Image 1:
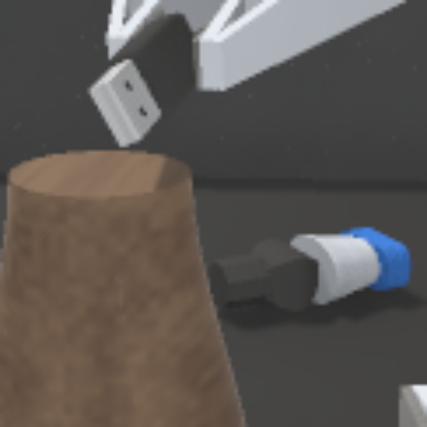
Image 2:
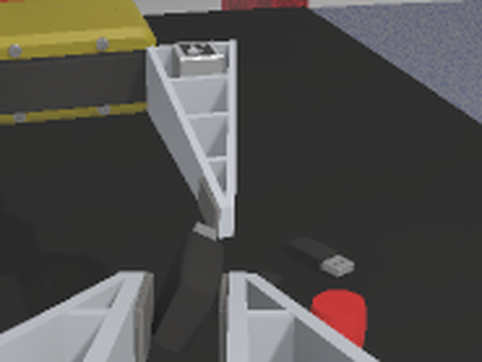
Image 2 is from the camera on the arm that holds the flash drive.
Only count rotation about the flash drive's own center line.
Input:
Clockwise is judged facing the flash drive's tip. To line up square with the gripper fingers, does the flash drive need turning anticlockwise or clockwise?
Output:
clockwise
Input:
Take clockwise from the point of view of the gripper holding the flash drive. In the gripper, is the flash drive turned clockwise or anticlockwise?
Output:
clockwise
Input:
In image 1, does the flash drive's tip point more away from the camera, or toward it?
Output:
toward
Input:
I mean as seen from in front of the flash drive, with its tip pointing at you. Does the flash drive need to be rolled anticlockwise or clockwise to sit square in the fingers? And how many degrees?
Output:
26° clockwise
